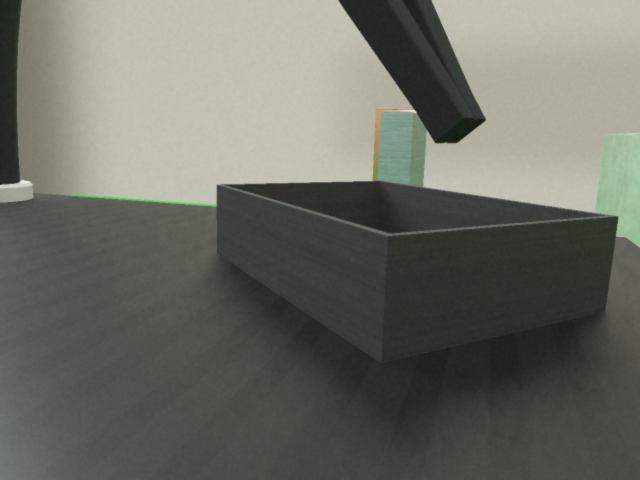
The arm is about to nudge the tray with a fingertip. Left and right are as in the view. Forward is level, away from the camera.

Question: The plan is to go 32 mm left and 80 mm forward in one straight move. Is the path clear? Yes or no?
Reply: Yes
